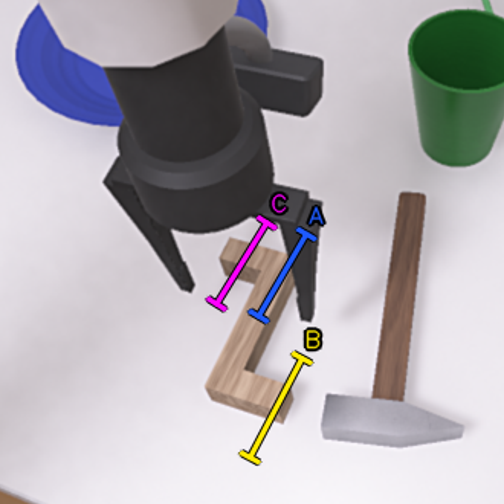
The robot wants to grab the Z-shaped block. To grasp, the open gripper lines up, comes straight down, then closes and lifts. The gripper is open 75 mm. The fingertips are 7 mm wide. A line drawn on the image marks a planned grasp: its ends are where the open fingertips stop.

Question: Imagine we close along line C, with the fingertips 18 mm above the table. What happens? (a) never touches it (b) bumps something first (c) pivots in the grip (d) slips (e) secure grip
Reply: e
